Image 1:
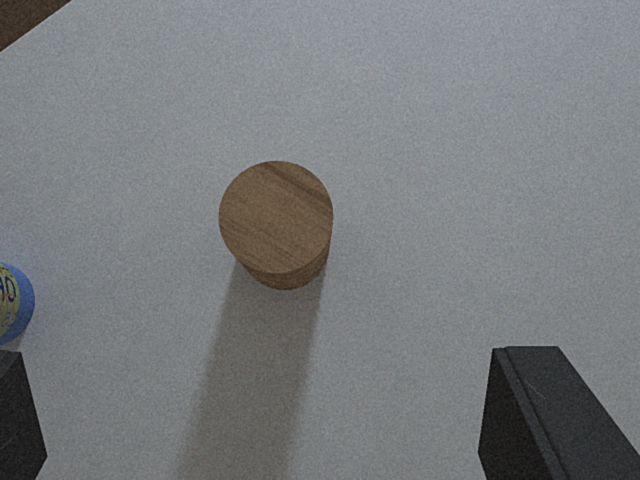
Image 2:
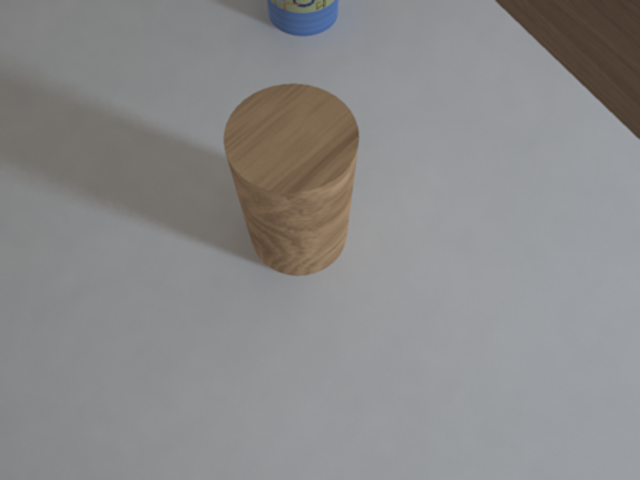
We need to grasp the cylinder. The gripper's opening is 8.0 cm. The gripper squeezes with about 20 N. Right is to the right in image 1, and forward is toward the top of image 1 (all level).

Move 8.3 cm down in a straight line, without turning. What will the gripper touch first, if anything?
Nothing
